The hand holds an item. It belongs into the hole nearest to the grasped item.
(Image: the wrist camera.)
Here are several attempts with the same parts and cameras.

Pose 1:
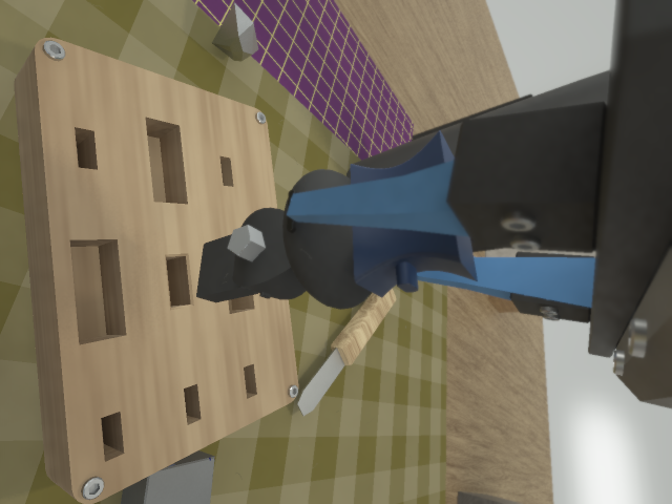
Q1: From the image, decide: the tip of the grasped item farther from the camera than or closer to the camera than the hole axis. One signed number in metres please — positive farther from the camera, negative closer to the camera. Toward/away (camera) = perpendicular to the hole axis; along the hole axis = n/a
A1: -0.0058

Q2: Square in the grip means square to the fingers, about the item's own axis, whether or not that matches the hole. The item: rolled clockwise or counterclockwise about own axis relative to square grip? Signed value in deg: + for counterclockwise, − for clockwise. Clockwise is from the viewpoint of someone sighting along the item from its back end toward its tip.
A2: 0

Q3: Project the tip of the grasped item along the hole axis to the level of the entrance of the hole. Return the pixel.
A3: [166, 280]

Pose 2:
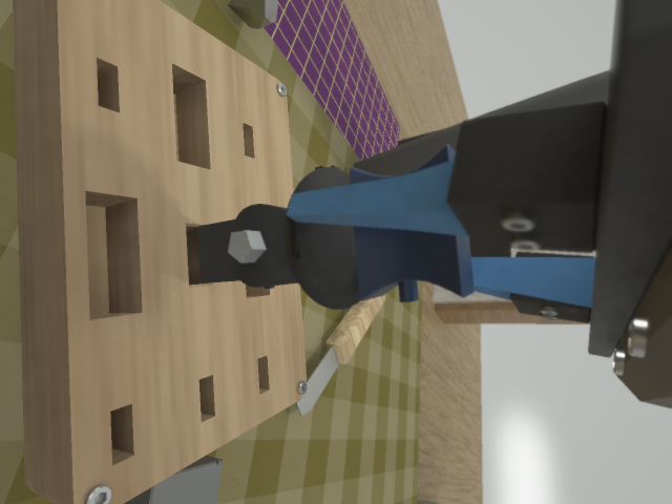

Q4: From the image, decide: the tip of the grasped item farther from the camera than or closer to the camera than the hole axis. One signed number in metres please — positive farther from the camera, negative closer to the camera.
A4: +0.0003

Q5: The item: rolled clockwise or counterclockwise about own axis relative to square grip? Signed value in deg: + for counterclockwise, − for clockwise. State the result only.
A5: +19

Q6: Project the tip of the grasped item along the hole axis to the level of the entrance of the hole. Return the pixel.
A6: [200, 255]
